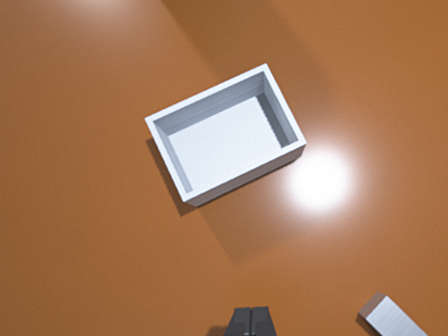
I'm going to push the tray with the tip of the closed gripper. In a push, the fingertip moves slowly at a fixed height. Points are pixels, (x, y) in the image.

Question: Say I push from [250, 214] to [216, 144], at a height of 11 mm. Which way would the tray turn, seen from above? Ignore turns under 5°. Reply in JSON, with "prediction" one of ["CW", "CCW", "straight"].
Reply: {"prediction": "CW"}
